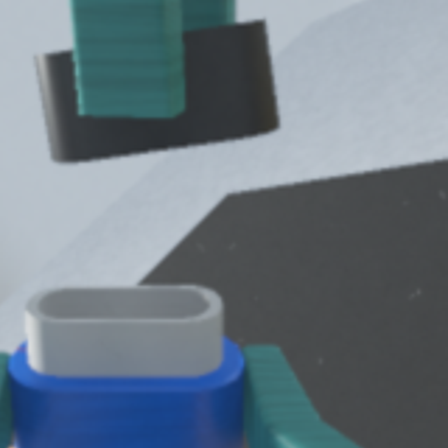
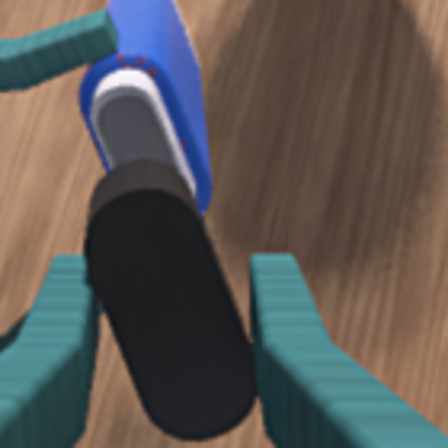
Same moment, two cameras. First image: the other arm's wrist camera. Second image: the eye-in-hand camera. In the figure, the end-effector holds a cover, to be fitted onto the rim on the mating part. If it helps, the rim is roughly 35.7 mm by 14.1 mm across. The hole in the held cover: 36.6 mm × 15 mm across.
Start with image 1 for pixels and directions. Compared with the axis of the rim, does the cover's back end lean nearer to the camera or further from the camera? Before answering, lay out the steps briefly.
If it were straight, the cover would be seen about 76° from end-on
It's seen about 82° from end-on
Its back end leans 82 - 76 = 6° further from the camera, so its leading end points nearer to the camera
Final answer: further

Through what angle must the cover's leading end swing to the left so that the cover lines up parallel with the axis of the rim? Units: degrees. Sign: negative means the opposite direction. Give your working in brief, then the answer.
Leading end at (164, 143)
10 mm back along its center line: (156, 87)
If it were straight, that would be at (163, 87)
The difference has a component of 7.0 px to the left
At about 5.75 px/mm, that's 7.0 / 5.75 = 1.2 mm
Its back end leans asin(1.2 / 10) = 7° that way, so its leading end points to the right
Final answer: 7

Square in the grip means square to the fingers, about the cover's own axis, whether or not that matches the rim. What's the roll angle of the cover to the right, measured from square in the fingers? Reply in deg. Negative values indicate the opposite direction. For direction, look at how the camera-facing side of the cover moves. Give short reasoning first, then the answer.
Across its leading end, its midline runs from (52, 159) to (279, 126)
Square in the fingers, that would run from (64, 152) to (278, 132)
So it's rolled about 20° to the right
Final answer: 20

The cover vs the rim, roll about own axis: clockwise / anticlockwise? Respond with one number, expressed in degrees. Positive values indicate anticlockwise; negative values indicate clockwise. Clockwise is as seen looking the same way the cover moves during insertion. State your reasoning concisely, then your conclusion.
Across its leading end, its midline runs from (52, 159) to (279, 126)
Matched to the rim, that would run from (52, 159) to (279, 126)
So it's rolled about 0°
Final answer: 0

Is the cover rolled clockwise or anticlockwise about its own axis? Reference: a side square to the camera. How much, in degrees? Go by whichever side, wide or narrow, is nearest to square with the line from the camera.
clockwise, 1°

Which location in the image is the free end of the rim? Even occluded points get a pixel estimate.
(123, 302)

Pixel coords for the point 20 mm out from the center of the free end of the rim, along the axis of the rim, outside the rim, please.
(119, 198)

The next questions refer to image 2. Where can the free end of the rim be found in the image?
(143, 163)

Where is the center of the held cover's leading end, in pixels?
(165, 269)

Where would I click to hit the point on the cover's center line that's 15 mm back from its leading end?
(170, 305)

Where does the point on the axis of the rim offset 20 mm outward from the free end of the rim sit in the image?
(140, 207)

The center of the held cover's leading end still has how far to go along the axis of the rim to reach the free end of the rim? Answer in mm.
29.4 mm

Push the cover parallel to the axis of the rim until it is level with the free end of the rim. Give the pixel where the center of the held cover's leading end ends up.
(166, 195)

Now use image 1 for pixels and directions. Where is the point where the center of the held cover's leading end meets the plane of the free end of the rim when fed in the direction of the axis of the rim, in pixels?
(168, 297)

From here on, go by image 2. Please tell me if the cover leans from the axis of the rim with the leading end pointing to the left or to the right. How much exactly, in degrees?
left, 3°

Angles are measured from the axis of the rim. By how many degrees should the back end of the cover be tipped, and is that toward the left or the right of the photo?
3°, toward the left.

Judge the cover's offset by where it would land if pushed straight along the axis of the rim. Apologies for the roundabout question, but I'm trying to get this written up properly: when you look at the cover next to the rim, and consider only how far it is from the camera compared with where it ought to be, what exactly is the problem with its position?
It's too far from the camera
